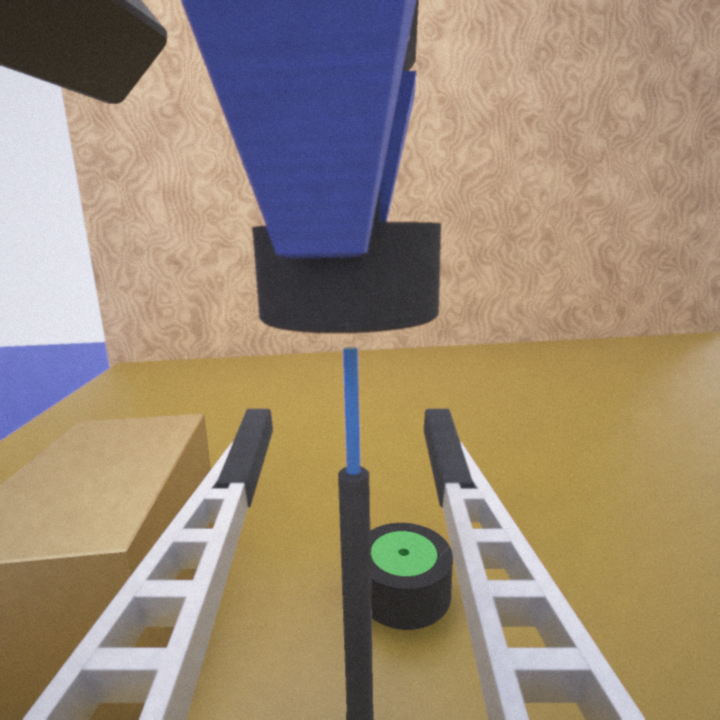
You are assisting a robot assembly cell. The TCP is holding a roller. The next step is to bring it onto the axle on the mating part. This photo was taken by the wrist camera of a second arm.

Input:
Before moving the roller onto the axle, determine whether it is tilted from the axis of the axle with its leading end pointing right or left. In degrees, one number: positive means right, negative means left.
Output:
0.0
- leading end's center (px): x=349, y=316
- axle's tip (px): x=350, y=347
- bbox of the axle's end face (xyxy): [342, 345, 358, 349]
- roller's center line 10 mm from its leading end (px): x=348, y=275
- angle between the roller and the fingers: 0.0°
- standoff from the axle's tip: 8 mm
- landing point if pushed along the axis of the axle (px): x=350, y=347
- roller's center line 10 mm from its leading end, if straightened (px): x=348, y=275
